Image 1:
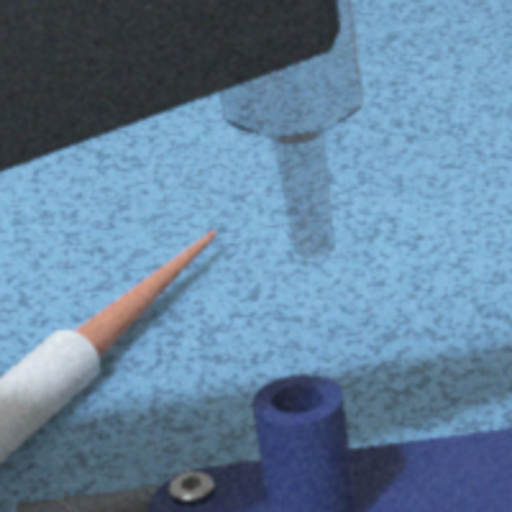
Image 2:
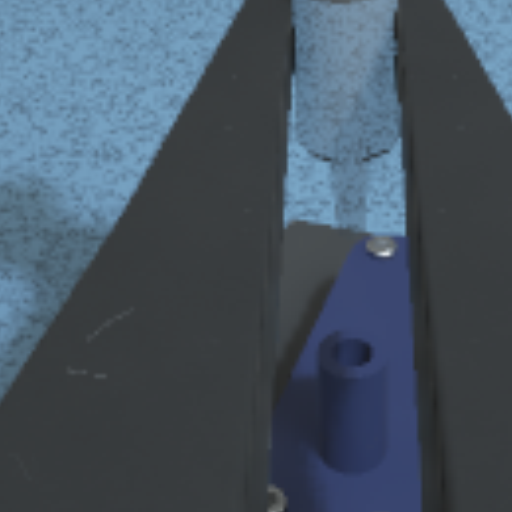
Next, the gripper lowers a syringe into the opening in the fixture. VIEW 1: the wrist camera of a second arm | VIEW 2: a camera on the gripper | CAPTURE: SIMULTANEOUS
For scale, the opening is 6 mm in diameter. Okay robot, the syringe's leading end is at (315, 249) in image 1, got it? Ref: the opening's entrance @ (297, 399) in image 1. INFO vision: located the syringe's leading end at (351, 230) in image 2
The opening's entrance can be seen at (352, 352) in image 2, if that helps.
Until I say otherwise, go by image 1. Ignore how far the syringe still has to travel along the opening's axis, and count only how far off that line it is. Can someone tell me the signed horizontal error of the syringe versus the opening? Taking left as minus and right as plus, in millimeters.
+4.1 mm
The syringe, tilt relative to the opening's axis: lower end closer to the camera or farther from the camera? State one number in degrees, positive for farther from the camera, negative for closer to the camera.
-1
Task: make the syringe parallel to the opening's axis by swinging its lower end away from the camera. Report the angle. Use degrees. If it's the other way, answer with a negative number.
1
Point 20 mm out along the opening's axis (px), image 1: (275, 241)
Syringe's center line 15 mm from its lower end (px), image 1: (295, 117)
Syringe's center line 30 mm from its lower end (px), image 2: (345, 47)
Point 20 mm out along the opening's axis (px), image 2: (352, 236)
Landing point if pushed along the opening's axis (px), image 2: (351, 332)
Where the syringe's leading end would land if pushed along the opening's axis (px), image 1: (332, 388)
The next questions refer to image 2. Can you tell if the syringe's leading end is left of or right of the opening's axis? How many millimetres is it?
Left, 0.2 mm
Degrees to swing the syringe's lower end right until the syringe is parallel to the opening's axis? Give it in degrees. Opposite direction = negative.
-2
